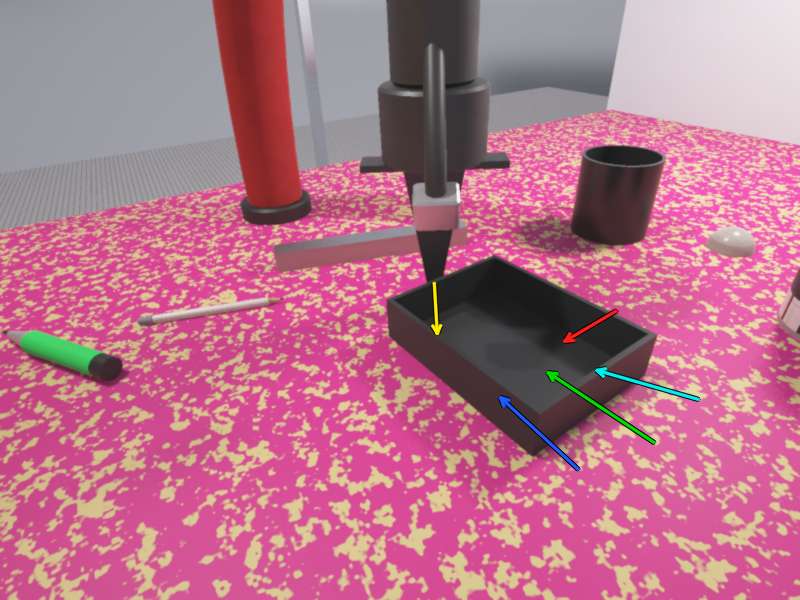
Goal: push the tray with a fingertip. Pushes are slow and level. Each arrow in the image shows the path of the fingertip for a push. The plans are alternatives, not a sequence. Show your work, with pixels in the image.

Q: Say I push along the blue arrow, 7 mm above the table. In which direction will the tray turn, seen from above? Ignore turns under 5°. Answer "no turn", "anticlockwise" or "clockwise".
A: Center of mass: (509, 342)
Path: (578, 469) to (500, 397)
Looking along the push, its line passes 40 mm left of the center of mass.
Pushing on the left turns it clockwise.
Answer: clockwise

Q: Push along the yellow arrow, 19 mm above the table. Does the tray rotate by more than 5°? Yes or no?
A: Center of mass: (509, 342)
Path: (434, 283) to (437, 333)
Looking along the push, its line passes 54 mm right of the center of mass.
Pushing on the right turns it counterclockwise.
Answer: Yes
